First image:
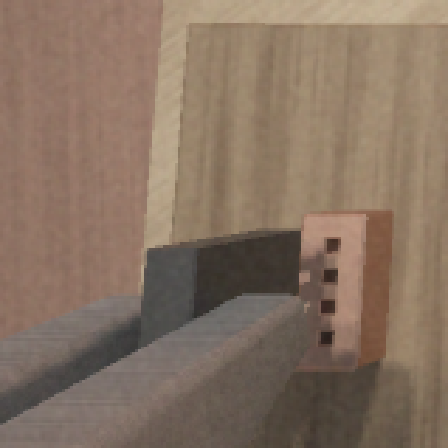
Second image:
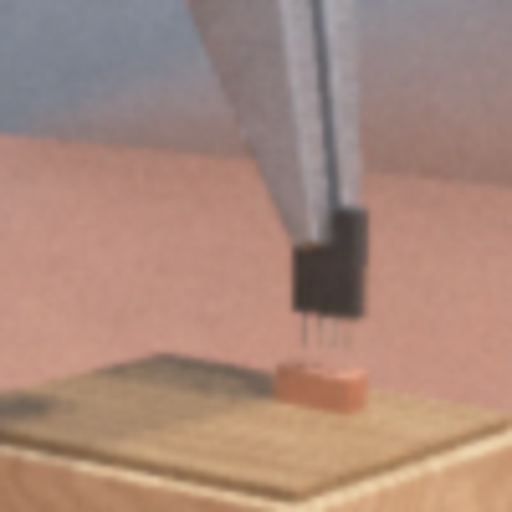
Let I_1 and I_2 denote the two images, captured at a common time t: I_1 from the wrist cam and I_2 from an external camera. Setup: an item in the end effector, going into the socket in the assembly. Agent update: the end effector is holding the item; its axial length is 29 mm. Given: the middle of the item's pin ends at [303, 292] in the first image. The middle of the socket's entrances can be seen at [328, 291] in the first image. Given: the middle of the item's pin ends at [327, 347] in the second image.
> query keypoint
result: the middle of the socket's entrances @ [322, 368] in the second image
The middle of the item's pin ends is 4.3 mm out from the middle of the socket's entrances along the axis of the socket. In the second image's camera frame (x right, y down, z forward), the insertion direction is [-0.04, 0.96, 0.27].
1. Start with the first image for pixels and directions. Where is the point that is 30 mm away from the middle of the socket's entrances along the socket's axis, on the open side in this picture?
[171, 332]
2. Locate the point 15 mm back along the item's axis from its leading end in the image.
[239, 311]
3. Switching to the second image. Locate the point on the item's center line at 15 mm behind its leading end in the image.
[328, 274]
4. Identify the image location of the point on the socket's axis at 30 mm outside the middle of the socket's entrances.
[331, 220]
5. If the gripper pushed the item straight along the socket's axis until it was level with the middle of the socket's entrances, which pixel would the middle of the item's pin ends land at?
[326, 368]
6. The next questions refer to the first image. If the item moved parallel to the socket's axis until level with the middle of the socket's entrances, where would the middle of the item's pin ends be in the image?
[322, 287]
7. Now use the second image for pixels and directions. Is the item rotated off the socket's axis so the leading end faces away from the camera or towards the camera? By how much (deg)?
3° away
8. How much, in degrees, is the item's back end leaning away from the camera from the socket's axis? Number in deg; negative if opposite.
-3
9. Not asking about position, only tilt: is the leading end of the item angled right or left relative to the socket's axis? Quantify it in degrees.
2° right
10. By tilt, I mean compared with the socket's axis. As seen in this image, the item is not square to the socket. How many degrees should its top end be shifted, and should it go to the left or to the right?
2 degrees, to the right
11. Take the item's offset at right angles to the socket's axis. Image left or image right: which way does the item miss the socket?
Image right
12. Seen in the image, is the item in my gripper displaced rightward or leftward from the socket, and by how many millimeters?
Rightward, 0.8 mm
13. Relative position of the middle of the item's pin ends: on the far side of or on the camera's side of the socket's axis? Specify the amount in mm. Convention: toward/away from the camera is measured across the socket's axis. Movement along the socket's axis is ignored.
0.4 mm to the far side
